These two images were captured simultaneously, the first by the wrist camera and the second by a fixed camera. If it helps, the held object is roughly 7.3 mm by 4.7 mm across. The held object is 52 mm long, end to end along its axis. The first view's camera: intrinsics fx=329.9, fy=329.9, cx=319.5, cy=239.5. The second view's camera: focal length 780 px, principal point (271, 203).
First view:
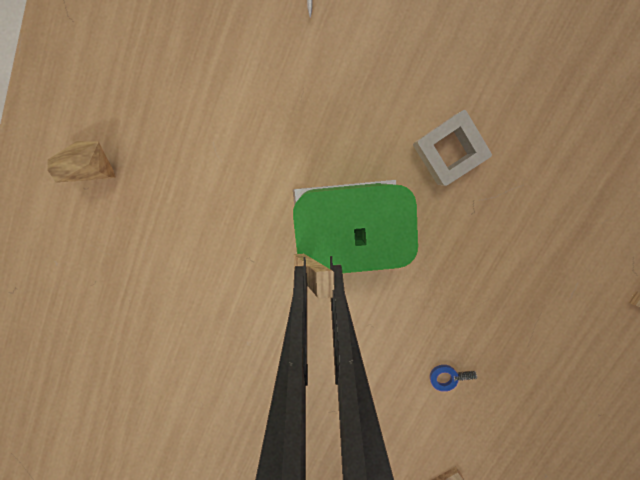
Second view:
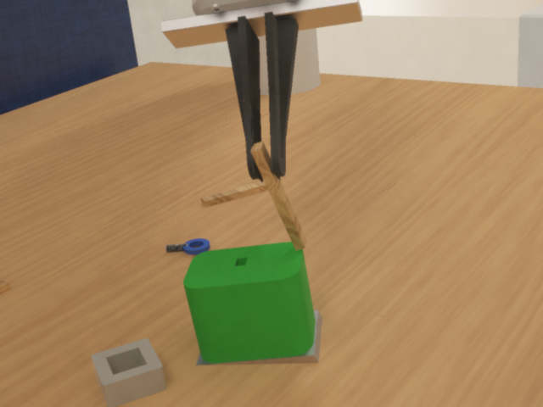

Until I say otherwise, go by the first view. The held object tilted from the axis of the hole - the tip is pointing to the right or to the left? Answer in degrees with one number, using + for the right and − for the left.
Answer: -10.7

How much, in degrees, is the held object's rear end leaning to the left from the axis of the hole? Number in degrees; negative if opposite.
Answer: -10.7

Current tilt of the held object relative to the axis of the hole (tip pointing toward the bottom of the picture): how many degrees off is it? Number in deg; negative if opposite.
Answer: 7.7

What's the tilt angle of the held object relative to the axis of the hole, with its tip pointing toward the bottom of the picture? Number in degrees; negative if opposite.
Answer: 7.7

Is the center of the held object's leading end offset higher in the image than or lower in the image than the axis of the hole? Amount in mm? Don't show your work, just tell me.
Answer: 10.8 mm lower
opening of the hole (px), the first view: (360, 237)
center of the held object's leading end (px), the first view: (299, 262)
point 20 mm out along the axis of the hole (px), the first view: (367, 246)
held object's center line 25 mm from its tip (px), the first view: (308, 270)
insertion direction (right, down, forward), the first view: [-0.01, -0.19, 0.98]
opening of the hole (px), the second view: (241, 261)
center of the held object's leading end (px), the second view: (301, 244)
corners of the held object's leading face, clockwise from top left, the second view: (297, 241), (306, 239), (305, 248), (295, 250)
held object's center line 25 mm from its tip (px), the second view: (280, 199)
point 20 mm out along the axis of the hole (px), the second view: (232, 221)
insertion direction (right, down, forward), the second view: [0.17, 0.91, 0.38]
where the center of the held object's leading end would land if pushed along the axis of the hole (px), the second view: (301, 246)
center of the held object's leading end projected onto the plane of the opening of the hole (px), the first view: (299, 261)
